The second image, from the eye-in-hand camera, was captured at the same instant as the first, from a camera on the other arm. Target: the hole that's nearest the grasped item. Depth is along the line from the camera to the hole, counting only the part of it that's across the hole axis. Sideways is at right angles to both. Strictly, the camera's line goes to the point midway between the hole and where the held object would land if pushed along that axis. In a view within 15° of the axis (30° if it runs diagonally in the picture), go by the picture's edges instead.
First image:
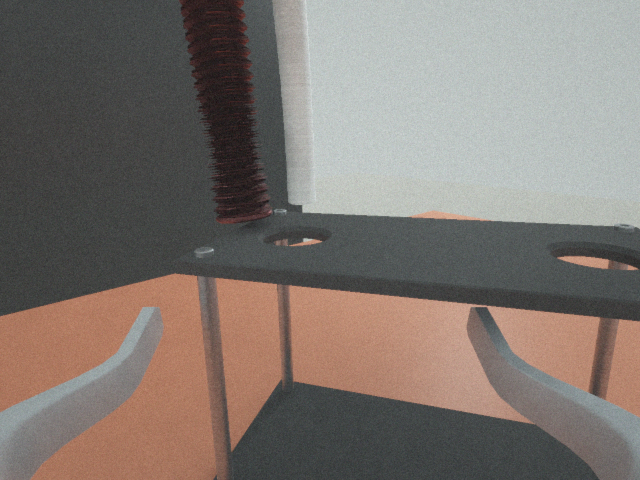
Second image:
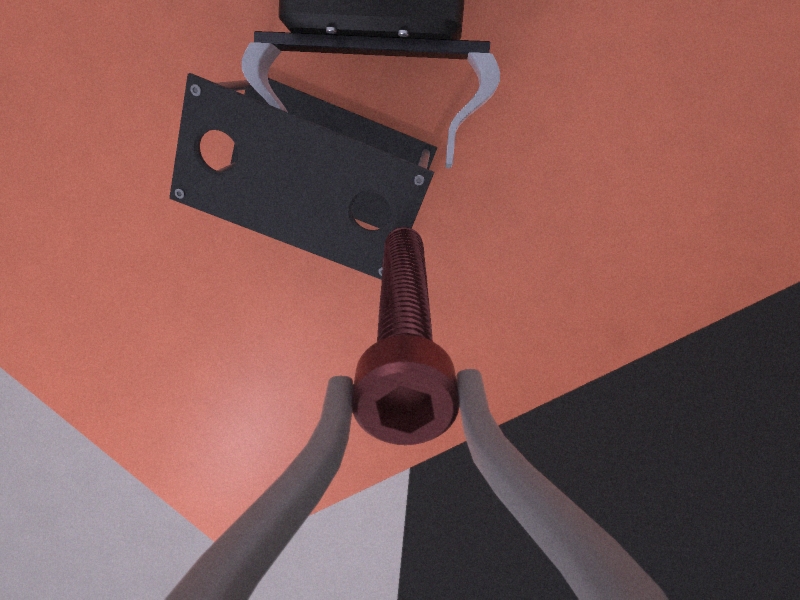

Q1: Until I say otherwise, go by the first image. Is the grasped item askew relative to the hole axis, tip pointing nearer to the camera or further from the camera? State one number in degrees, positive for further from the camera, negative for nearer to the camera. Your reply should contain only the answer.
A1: -3

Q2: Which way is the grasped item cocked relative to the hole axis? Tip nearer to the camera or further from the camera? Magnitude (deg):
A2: nearer, 3 degrees

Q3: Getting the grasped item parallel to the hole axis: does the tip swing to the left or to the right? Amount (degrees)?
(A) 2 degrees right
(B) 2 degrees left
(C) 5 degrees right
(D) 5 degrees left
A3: D

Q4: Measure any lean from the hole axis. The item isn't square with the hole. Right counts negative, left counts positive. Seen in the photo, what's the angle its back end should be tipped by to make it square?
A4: -5°

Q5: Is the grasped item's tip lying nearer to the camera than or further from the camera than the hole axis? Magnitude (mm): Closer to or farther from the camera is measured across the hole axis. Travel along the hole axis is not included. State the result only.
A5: further, 17 mm

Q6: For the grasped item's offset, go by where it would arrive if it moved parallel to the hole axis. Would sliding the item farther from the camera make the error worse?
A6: Yes
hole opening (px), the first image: (295, 235)
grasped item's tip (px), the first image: (244, 217)
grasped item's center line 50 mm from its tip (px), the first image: (221, 63)
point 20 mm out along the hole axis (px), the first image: (292, 170)
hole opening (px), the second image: (370, 212)
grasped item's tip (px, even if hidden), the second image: (404, 244)
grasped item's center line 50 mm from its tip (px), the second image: (404, 289)
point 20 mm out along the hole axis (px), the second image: (364, 224)
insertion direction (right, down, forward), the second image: [0.09, -0.44, 0.89]
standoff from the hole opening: 3 mm
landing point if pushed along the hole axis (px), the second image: (404, 242)
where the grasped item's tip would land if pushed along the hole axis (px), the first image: (245, 225)

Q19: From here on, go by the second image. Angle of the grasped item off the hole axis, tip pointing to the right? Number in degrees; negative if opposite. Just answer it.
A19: -5

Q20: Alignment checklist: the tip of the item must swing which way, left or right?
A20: right

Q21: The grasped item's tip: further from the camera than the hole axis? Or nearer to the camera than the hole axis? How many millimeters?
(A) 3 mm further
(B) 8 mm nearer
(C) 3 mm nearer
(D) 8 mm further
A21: D

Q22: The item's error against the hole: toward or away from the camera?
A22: Away

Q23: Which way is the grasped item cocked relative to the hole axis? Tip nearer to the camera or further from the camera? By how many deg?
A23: 0 degrees

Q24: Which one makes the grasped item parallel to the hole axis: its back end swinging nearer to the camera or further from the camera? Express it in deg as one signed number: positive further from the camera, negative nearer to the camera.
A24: 0
